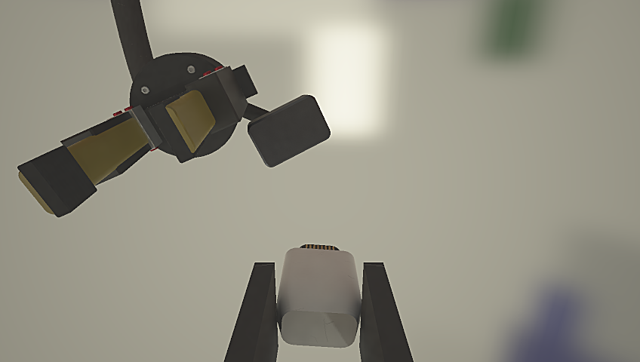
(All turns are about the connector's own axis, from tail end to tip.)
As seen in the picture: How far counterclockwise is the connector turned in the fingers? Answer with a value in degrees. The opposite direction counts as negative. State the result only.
-4
